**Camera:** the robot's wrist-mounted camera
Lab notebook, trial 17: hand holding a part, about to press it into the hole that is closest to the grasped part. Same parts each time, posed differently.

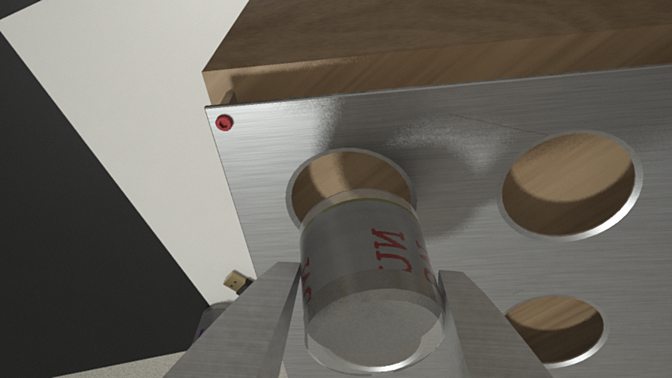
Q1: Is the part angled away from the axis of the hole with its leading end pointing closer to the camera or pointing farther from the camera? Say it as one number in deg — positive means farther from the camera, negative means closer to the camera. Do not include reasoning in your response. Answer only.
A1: -4
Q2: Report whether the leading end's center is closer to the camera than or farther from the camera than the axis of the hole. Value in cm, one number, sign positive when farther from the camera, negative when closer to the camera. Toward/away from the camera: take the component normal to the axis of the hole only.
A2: 0.0
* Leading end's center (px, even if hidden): [358, 229]
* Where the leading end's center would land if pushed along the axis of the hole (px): [360, 205]
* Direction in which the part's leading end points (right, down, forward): [-0.09, -0.65, 0.75]
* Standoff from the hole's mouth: 1.3 cm

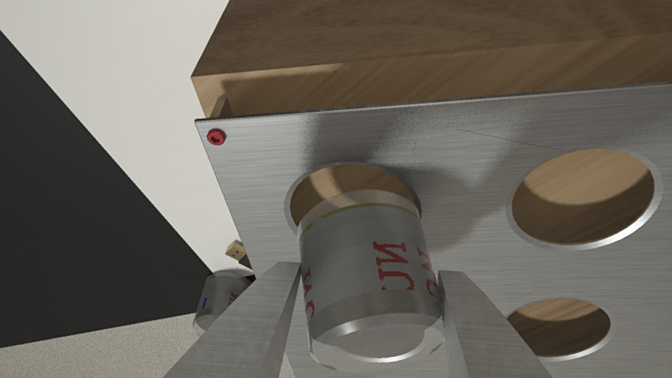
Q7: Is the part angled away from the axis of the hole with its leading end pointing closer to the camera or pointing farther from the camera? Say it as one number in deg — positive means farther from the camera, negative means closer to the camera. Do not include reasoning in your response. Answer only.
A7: -10
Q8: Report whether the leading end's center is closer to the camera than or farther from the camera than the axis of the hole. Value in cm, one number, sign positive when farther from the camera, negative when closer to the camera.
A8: -0.2
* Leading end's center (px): [357, 222]
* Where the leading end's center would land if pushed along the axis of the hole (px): [358, 211]
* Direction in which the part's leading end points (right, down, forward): [-0.13, -0.80, 0.59]
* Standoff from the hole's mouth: 0.5 cm

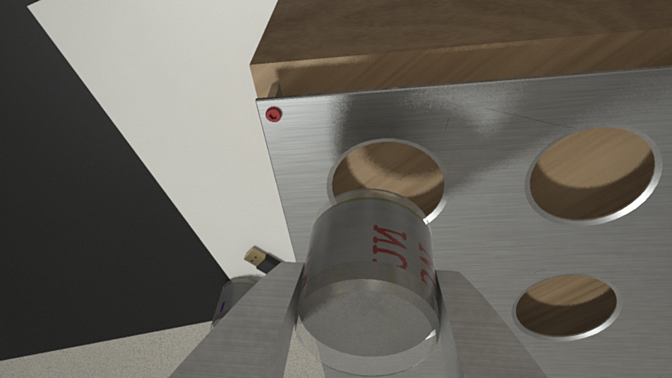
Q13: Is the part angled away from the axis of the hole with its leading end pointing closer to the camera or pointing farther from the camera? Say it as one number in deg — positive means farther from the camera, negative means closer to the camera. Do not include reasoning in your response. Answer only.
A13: 3
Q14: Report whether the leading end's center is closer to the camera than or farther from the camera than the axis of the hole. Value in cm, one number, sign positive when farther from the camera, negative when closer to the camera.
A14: -0.4
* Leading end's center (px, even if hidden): [370, 233]
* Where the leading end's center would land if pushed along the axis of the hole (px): [373, 181]
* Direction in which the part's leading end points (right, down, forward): [0.08, -0.59, 0.81]
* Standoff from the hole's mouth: 2.8 cm

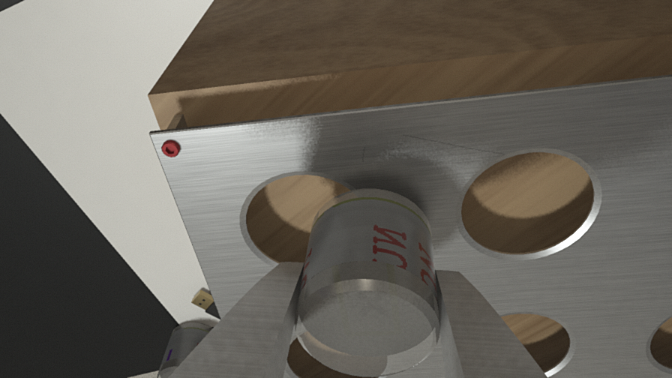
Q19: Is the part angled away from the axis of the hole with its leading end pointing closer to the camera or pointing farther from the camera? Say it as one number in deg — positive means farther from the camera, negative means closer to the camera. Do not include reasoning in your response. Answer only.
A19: 0
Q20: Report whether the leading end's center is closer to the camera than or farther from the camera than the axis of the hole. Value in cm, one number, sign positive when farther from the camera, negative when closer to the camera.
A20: -0.2
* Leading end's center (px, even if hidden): [370, 233]
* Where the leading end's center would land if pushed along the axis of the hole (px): [370, 227]
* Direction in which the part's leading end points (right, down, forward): [0.08, -0.59, 0.81]
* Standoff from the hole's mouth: 0.3 cm

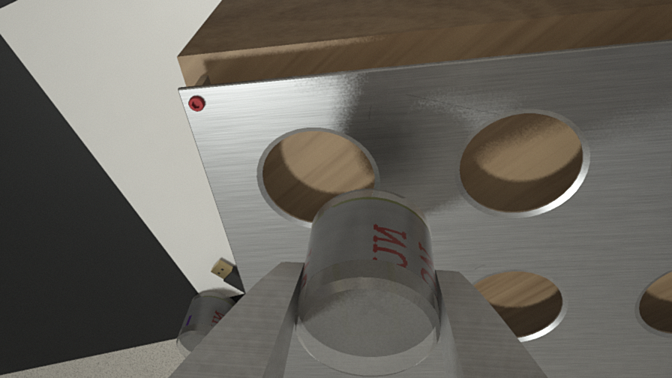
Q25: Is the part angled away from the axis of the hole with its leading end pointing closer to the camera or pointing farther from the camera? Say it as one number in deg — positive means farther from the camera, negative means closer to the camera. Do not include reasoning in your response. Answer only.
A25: 1
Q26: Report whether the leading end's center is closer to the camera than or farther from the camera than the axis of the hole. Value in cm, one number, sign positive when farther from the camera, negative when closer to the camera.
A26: 0.0
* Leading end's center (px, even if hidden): [370, 233]
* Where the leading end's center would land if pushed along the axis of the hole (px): [372, 188]
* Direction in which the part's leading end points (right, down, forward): [0.07, -0.57, 0.81]
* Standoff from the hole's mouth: 2.6 cm

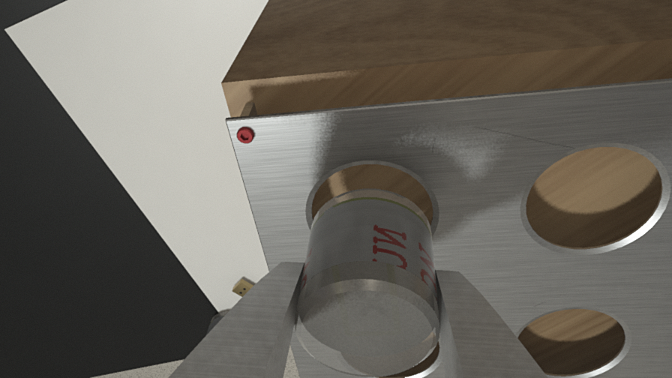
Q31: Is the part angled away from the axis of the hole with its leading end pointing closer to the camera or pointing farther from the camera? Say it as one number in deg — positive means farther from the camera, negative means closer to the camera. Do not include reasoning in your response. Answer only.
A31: 0
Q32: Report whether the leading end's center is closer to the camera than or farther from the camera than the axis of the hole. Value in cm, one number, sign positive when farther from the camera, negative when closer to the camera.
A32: 0.0
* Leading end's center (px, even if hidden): [370, 233]
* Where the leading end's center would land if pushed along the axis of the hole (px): [371, 216]
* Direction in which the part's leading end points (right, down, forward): [0.08, -0.59, 0.81]
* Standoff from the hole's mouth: 0.9 cm
